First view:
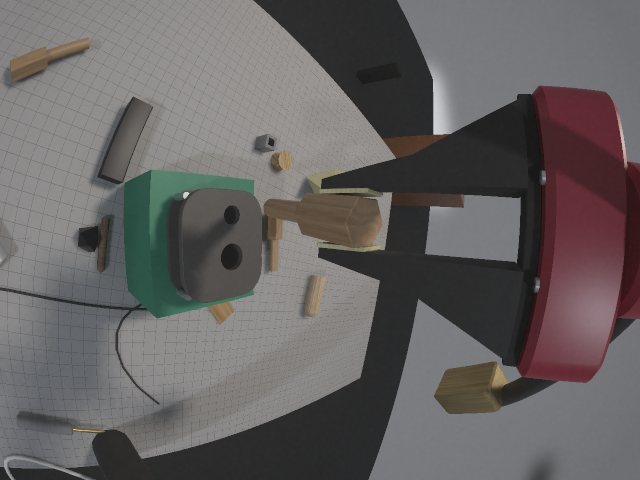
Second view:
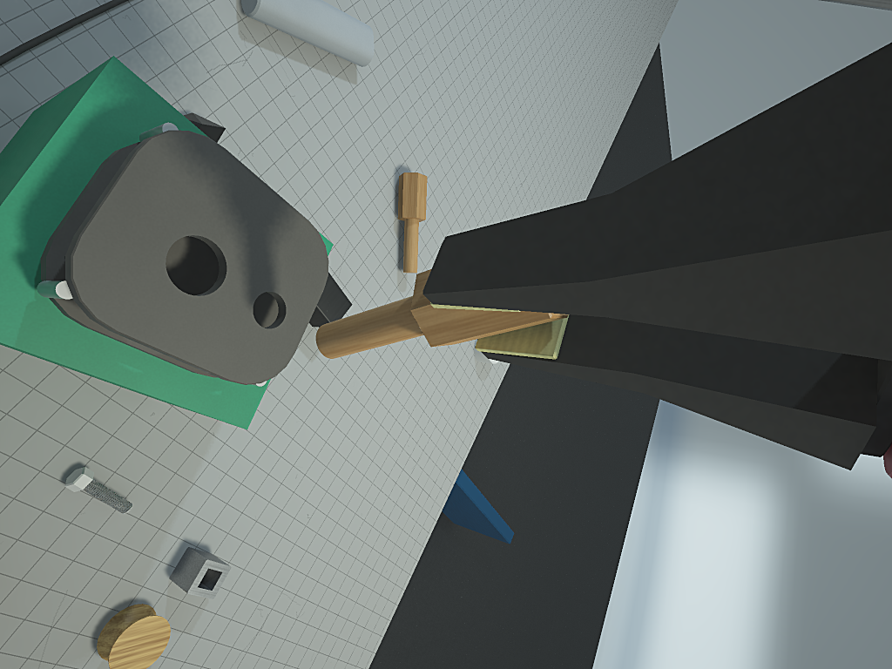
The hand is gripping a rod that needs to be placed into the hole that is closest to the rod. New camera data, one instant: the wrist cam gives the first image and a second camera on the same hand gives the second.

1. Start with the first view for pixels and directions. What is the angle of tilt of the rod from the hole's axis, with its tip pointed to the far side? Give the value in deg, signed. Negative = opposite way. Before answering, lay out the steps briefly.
Tip at [271, 207]
50 mm back along its center line: [320, 215]
If it were straight, that would be at [339, 208]
The difference has a component of 14.7 px to the near side
At about 1.1 px/mm, that's 14.7 / 1.1 = 13.4 mm
Its tail end leans asin(13.4 / 50) = 16° that way, so its tip points to the far side
=> 16
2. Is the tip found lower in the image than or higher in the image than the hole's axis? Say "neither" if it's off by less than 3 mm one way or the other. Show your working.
Tip at [271, 207], hole at [232, 215]
Gap along the axis ≈ 32.7 mm
Pushed straight in, it lands at [240, 208]
Its miss has a component of 6.9 px toward the top of the picture
Scale that way ≈ 1.41 px/mm
Offset = 6.9 / 1.41 = 4.9 mm
=> Higher
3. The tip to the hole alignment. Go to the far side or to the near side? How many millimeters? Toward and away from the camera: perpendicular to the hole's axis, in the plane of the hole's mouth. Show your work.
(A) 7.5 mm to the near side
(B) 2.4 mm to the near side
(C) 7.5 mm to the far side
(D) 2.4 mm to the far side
The first view: tip at [271, 207], hole at [232, 215]
The second view: tip at [330, 341], hole at [270, 310]
Let g be the gap along the axis, d the offset away from the first view's camera, and s the offset downward in the first view
s ≈ -4.9 mm
In the first view it looks 25.0 mm out along the axis: 0.58 g + 0.81 d + 0.02 s = 25.0
In the second view it looks 19.1 mm out along the axis: 0.55 g - 0.35 d - 0.76 s = 19.1
Solving: g = 32.8 mm, d = 7.5 mm
=> A
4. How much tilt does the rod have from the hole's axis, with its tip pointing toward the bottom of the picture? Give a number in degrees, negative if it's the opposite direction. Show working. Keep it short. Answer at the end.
Tip at [271, 207]
50 mm back along its center line: [320, 215]
If it were straight, that would be at [339, 208]
The difference has a component of 7.9 px toward the bottom of the picture
At about 1.99 px/mm, that's 7.9 / 1.99 = 4.0 mm
Its tail end leans asin(4.0 / 50) = 5° that way, so its tip points toward the top of the picture
=> -5
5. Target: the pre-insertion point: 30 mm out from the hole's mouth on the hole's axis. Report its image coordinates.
[259, 215]
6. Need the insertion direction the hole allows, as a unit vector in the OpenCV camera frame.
[-0.81, -0.08, 0.58]
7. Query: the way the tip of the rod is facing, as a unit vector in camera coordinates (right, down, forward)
[-0.62, -0.17, 0.76]
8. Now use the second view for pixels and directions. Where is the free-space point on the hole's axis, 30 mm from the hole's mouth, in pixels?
[323, 313]
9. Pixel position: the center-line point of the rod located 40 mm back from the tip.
[425, 313]
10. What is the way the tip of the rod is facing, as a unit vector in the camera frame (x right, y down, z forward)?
[-0.82, 0.20, 0.54]
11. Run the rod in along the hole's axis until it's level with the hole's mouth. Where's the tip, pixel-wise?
[272, 334]
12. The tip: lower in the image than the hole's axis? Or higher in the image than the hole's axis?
Lower
